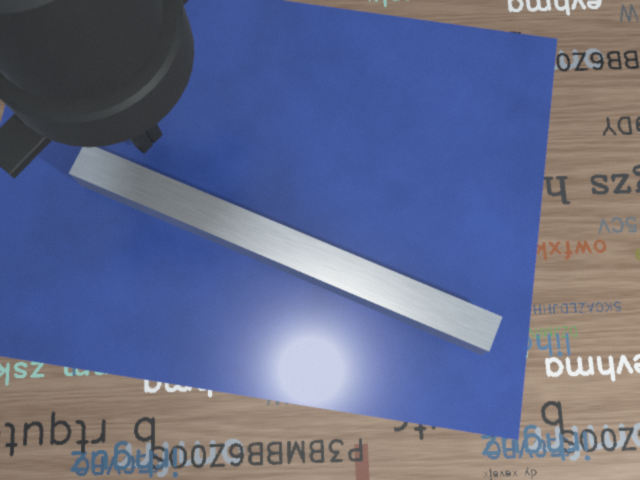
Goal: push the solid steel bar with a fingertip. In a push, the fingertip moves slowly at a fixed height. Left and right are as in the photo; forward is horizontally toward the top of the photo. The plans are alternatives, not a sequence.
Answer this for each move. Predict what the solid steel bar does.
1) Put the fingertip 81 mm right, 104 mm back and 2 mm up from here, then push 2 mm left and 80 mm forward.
It slides, and turns counterclockwise by about 25° (seen from above).
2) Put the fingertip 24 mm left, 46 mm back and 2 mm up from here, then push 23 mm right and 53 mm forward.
It slides, and turns clockwise by about 20° (seen from above).
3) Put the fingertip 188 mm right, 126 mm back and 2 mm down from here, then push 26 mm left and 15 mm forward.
It slides along with almost no turn.
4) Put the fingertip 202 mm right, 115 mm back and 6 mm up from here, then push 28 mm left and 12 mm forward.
It slides along with almost no turn.
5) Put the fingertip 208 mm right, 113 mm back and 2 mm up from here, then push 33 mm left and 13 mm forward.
It slides along with almost no turn.
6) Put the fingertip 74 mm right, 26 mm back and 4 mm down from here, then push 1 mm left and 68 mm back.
It slides along with almost no turn.
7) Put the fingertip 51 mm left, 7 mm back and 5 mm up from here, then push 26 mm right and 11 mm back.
It slides along with almost no turn.
